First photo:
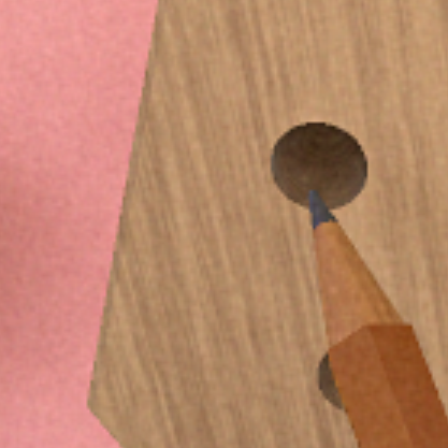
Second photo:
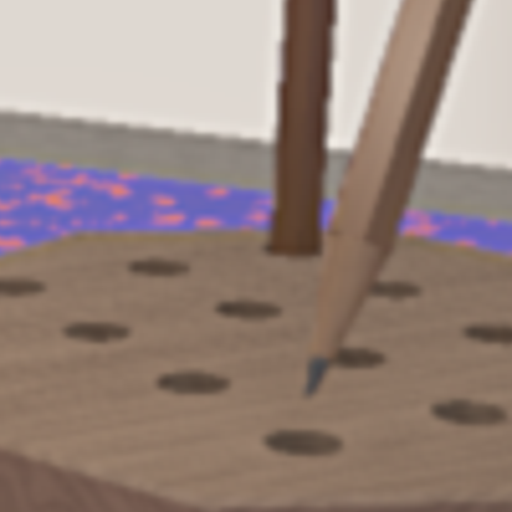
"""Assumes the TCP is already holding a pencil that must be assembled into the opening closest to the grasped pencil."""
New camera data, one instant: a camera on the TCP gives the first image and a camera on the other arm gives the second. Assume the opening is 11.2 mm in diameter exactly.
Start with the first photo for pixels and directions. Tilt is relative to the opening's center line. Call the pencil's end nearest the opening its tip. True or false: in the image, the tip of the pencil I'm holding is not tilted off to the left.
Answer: False
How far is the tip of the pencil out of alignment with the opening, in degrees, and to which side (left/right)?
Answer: 26 degrees, left
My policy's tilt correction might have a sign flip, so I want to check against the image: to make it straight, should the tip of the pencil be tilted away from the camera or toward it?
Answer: The tip should be tilted away from the camera.
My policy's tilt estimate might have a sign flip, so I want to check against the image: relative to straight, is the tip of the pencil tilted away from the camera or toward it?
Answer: The tip is tilted toward the camera.
